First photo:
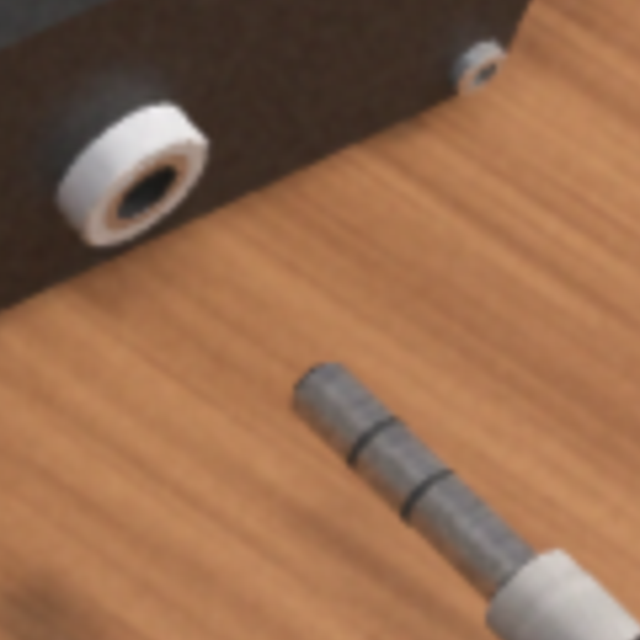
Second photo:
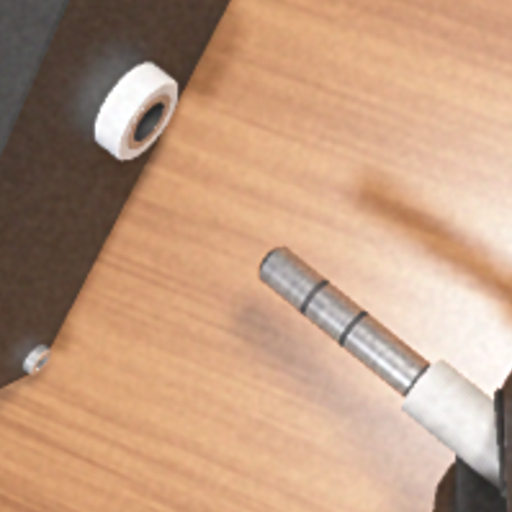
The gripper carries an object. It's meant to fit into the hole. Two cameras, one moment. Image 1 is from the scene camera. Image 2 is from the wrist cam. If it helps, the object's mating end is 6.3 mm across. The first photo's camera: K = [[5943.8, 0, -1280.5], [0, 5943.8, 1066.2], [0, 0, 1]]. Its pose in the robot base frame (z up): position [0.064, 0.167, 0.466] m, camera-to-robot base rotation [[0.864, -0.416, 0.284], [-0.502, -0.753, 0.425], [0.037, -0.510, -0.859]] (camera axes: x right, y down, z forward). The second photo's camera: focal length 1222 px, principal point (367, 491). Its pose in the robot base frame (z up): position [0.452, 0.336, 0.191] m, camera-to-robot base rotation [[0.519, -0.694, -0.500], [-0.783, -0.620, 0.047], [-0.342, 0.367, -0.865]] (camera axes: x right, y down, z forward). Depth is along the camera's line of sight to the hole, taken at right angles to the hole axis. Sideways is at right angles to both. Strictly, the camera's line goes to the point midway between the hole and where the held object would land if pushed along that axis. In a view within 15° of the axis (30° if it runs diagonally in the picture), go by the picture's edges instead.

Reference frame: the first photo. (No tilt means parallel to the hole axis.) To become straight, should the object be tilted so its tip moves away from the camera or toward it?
It should be tilted so its tip moves toward the camera.
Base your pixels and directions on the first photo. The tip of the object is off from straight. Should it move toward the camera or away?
toward
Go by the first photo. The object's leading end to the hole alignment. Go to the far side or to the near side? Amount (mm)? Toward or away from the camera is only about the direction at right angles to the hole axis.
6 mm to the far side
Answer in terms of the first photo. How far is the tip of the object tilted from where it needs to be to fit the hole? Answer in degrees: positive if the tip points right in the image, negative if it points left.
-4.1°
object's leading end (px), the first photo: (310, 381)
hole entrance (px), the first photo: (146, 192)
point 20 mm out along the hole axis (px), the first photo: (273, 337)
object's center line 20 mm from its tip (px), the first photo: (452, 519)
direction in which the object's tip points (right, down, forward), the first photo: [-0.52, -0.69, 0.50]
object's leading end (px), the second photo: (268, 259)
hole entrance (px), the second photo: (148, 121)
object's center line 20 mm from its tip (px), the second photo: (370, 342)
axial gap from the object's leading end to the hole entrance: 28 mm
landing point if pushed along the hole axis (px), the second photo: (122, 145)
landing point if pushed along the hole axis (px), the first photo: (129, 174)
